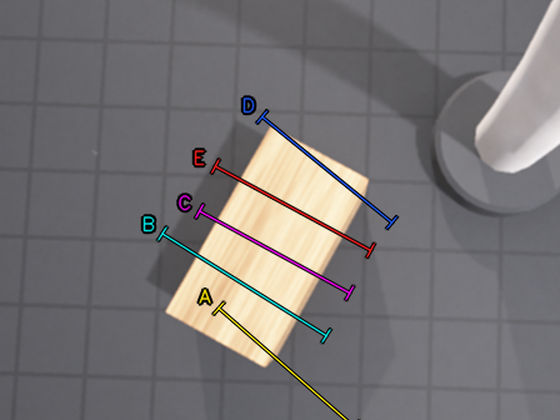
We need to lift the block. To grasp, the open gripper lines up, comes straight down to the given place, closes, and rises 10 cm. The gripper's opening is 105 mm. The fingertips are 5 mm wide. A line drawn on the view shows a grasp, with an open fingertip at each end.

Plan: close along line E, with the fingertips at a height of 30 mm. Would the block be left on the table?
No.
